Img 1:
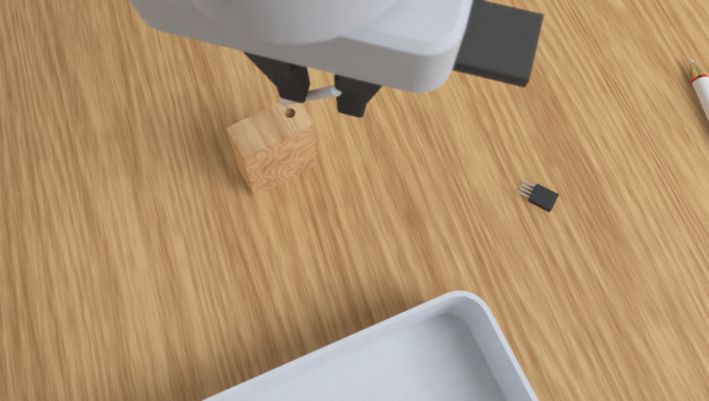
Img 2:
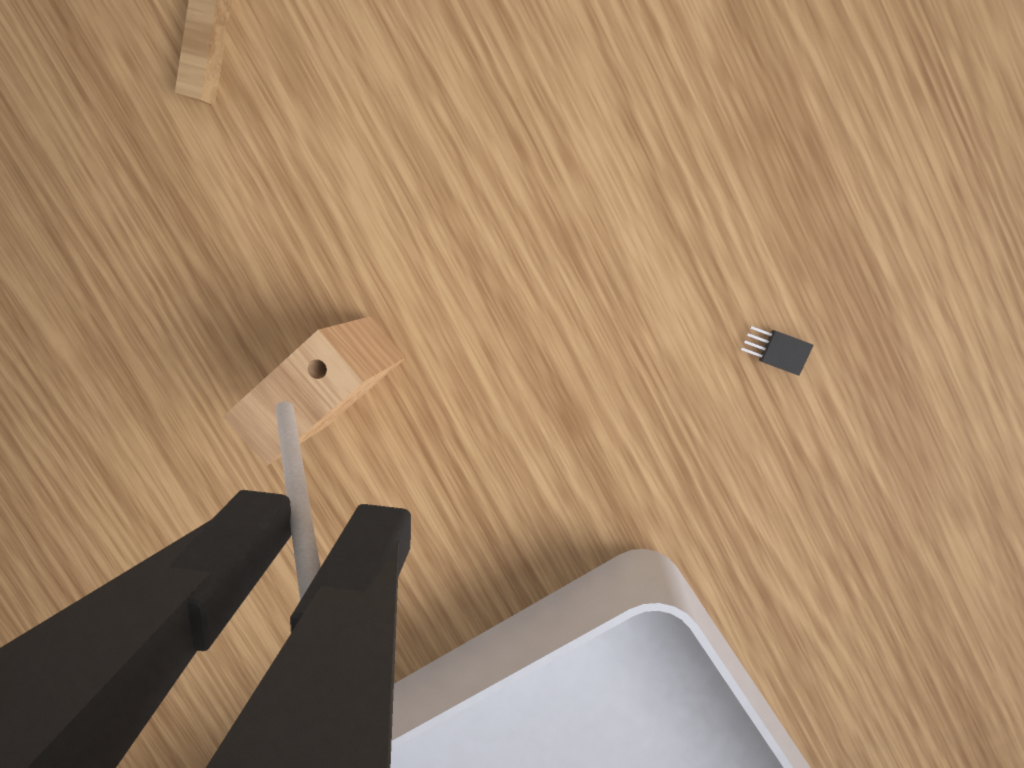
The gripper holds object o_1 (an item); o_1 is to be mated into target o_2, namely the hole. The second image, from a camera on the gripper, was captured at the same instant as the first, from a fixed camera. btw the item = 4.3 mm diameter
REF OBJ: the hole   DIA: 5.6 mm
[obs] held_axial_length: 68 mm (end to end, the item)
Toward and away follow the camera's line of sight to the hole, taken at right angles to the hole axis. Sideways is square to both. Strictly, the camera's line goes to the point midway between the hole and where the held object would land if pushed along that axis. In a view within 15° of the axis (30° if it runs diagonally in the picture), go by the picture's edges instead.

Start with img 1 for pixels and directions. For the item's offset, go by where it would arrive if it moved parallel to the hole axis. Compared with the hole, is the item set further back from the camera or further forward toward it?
Further forward

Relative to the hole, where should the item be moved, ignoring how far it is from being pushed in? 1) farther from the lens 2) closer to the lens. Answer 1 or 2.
1

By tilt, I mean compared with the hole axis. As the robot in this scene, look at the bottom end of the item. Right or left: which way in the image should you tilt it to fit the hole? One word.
right

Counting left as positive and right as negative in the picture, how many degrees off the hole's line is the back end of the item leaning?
-16.9°

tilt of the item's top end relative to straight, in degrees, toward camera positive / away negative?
+30.6°

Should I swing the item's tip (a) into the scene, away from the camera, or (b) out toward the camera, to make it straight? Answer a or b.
b

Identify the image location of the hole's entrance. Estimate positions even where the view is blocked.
(289, 113)

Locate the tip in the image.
(283, 101)

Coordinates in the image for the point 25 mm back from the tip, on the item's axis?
(299, 97)

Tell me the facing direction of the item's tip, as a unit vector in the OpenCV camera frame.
[-0.39, -0.08, 0.92]

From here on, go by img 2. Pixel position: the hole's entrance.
(317, 369)

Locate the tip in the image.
(284, 408)

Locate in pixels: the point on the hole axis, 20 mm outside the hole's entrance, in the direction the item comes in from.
(286, 381)

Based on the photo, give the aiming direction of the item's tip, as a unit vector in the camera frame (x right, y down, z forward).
[-0.36, -0.52, 0.78]

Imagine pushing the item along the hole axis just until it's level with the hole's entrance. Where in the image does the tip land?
(317, 391)

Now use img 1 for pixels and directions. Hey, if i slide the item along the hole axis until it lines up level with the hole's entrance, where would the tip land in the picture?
(286, 124)

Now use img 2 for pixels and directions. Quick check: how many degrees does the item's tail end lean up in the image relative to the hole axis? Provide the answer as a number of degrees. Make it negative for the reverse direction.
-31.0

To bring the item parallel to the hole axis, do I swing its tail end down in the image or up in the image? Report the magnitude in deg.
31.0 deg up
